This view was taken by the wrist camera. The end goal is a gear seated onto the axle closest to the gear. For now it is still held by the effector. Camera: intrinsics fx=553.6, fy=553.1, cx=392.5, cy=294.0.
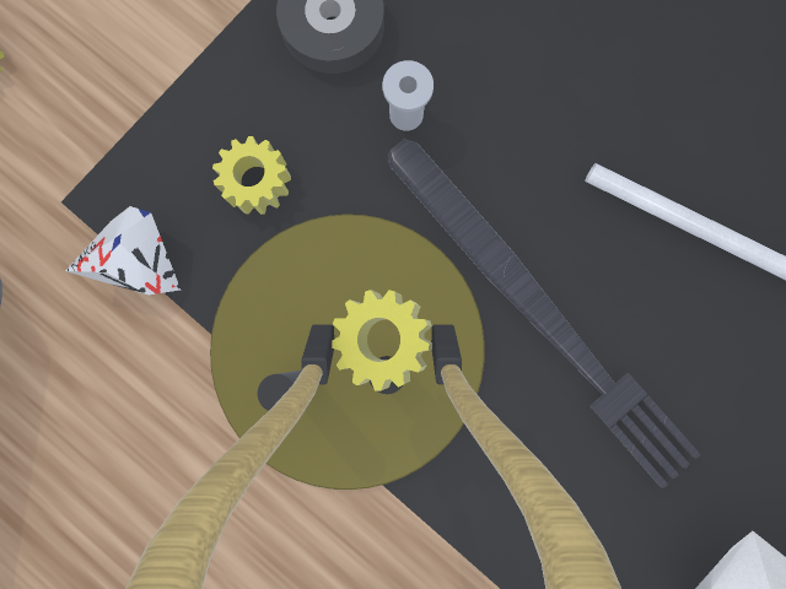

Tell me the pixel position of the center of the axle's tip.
[387, 375]

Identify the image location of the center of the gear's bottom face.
[387, 339]

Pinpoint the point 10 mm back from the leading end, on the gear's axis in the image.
[379, 339]

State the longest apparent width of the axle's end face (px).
38 px

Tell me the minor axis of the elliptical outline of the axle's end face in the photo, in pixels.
38 px

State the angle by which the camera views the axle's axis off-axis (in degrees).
2 deg

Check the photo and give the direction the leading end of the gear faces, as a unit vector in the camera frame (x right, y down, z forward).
[0.18, 0.08, 0.98]

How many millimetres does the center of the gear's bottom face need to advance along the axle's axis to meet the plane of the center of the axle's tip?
Hard to tell from nearly end-on: probably 0 to 14 mm. A look from the side would help.

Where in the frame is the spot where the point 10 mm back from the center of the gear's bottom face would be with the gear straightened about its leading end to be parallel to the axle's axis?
[386, 338]

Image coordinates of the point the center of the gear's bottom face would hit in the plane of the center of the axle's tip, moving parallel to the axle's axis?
[387, 340]

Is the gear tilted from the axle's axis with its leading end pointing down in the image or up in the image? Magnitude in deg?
Up, 2 deg

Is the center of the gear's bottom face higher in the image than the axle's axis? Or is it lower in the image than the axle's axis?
Higher

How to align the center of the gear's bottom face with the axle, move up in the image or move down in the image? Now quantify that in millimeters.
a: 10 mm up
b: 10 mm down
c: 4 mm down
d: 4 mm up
b

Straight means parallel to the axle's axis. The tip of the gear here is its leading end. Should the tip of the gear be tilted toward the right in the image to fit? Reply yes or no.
no

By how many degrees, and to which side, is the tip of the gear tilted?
10° to the right

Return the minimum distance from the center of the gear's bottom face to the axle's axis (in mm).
10 mm
